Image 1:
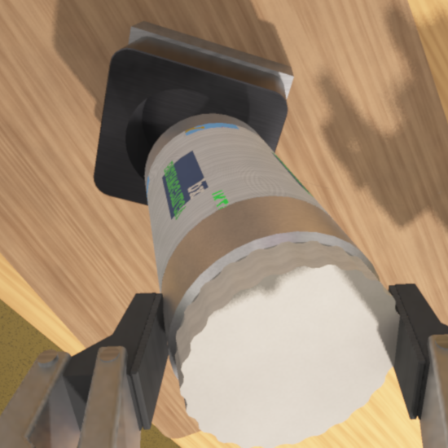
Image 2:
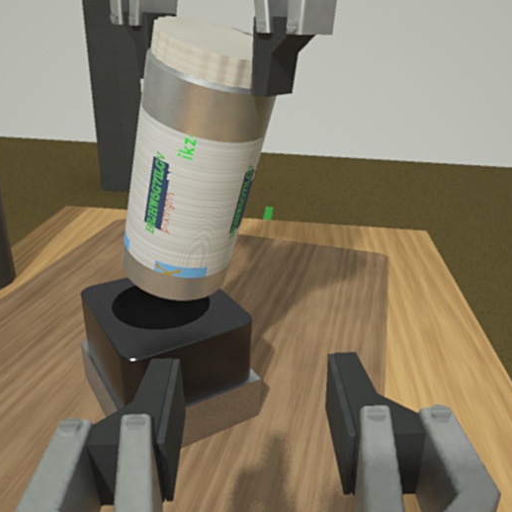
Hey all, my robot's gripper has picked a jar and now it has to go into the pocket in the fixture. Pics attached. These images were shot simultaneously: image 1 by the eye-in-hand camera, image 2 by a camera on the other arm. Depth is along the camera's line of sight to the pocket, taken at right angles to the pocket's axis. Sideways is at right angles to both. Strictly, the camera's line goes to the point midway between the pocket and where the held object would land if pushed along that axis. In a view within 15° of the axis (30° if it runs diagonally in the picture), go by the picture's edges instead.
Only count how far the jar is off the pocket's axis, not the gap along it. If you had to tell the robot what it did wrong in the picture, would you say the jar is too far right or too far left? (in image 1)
I'd say it's too far right.
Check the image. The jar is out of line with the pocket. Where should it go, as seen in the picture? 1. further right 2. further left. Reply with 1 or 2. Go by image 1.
2
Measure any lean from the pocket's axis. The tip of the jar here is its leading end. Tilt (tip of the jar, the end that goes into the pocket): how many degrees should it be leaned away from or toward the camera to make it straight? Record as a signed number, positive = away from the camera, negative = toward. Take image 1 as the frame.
-7°
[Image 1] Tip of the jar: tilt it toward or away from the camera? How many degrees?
Toward, 7°
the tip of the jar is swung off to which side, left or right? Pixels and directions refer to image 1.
left
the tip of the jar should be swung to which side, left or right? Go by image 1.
right
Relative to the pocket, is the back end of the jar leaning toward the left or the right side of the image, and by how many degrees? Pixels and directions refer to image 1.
Toward the right side, 14 degrees
